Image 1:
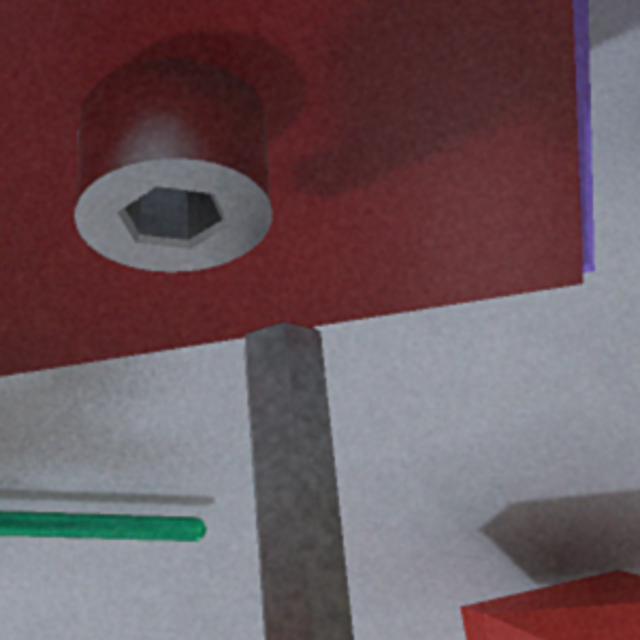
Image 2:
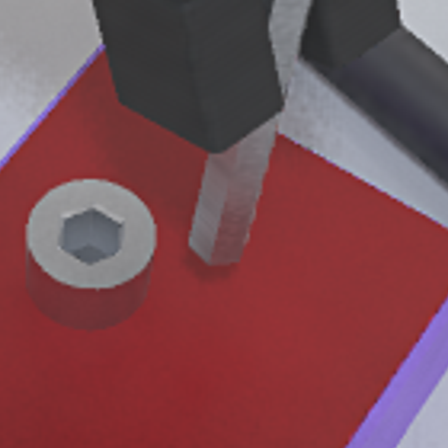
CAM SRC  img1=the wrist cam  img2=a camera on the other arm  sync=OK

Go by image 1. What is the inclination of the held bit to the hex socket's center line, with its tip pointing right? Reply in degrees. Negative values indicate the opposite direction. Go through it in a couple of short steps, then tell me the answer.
Tip at (281, 338)
20 mm back along its center line: (301, 565)
If it were straight, that would be at (296, 563)
The difference has a component of 5.0 px right
At about 12.85 px/mm, that's 5.0 / 12.85 = 0.4 mm
Its back end leans asin(0.4 / 20) = 1° that way, so its tip points left
=> -1

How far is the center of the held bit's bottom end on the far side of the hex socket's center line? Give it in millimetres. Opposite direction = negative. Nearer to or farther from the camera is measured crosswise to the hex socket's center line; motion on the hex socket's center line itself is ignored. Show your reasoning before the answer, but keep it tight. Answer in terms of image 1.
Image 1: tip at (281, 338), hex socket at (173, 219)
Image 2: tip at (217, 242), hex socket at (91, 233)
Let g be the gap along the axis, d the offset away from image 1's camera, and s the offset to the right in image 1
s ≈ 8.5 mm
In image 1 it looks 10.4 mm out along the axis: 0.82 g + 0.57 d - 0.03 s = 10.4
In image 2 it looks 0.4 mm out along the axis: 0.54 g - 0.57 d + 0.62 s = 0.4
Solving: g = 4.3 mm, d = 12.6 mm
=> 12.6

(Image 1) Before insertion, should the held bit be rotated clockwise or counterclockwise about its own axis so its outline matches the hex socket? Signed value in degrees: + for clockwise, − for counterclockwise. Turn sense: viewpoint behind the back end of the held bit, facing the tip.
-15

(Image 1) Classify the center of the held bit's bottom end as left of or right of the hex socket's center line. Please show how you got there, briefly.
Tip at (281, 338), hex socket at (173, 219)
Gap along the axis ≈ 4.2 mm
Pushed straight in, it lands at (278, 296)
Its miss has a component of 101.3 px right
Scale that way ≈ 11.88 px/mm
Offset = 101.3 / 11.88 = 8.5 mm
=> Right

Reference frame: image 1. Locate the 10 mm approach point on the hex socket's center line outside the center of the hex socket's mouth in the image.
(175, 327)

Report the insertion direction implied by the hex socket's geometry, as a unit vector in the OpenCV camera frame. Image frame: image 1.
[-0.03, -0.84, 0.55]

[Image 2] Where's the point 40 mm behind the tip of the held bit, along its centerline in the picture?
(267, 42)

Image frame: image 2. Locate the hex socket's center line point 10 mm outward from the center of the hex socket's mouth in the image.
(96, 187)

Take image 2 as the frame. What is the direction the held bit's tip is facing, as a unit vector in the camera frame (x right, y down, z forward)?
[-0.08, 0.58, 0.81]

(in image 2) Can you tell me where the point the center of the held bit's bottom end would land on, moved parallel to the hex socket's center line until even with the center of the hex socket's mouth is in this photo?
(214, 261)

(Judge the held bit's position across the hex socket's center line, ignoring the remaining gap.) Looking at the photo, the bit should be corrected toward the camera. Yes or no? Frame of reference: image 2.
No

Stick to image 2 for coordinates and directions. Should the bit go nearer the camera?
No

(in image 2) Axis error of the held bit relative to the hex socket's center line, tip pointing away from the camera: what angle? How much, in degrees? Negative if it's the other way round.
0
